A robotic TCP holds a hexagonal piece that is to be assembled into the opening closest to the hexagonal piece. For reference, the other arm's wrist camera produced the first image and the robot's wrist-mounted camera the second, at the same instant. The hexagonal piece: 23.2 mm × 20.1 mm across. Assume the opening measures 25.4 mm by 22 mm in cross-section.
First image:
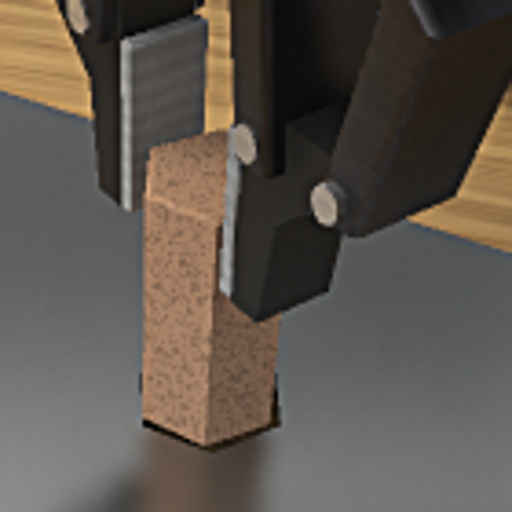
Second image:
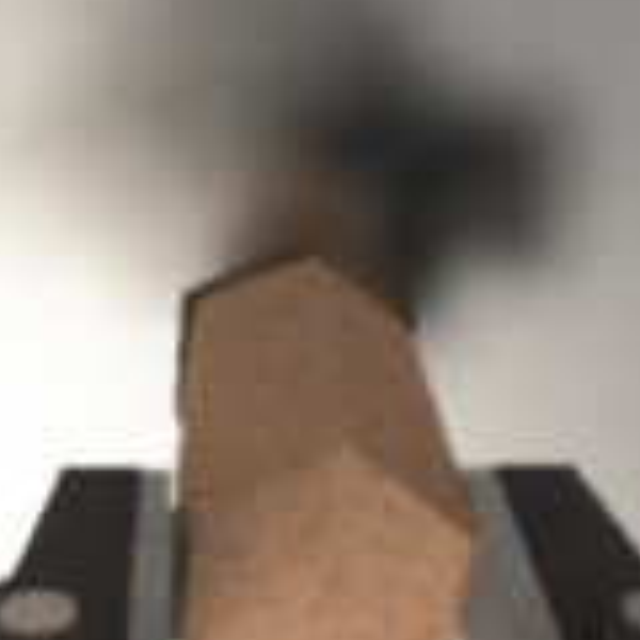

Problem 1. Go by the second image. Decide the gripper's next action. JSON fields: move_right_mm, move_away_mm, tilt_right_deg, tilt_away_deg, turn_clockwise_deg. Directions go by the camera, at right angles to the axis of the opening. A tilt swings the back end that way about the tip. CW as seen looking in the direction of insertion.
{"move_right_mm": 0.1, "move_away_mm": -0.5, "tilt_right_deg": 0, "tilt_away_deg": 0, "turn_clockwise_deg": -5}
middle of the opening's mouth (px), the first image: (210,398)
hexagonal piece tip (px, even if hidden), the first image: (207,399)
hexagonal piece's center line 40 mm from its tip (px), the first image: (220,172)
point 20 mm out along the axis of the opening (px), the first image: (216,294)
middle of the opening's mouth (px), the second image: (293,364)
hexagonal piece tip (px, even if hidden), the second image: (293,370)
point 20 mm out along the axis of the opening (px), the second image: (307,458)
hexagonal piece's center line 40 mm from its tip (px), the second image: (325,592)
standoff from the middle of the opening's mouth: 0.1 mm
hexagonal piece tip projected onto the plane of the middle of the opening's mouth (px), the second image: (293,369)
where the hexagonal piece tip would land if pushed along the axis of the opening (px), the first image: (207,400)
